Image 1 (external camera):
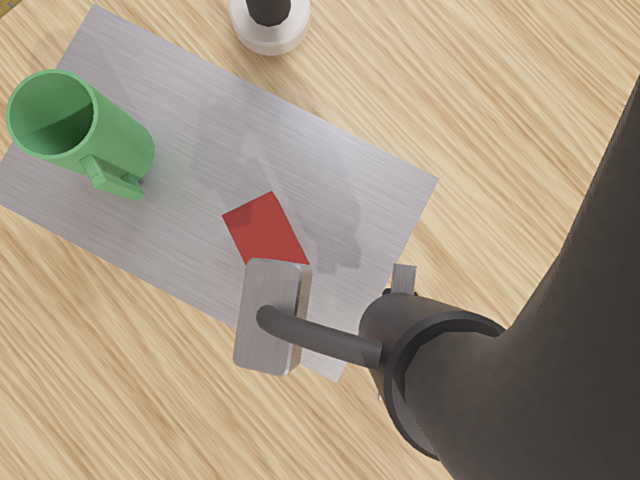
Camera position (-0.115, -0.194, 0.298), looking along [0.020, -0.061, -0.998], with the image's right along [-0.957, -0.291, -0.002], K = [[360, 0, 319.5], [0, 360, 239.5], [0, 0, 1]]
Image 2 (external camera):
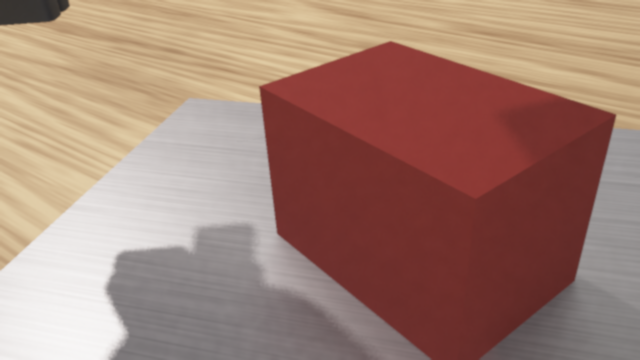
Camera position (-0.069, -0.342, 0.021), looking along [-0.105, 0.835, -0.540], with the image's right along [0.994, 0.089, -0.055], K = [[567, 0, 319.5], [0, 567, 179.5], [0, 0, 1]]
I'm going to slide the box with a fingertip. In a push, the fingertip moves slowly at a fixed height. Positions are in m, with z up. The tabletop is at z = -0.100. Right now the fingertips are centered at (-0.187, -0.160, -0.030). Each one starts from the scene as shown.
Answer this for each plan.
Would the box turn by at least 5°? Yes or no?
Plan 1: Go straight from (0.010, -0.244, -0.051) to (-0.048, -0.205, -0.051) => No
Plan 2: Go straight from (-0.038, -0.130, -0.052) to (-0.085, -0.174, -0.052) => Yes
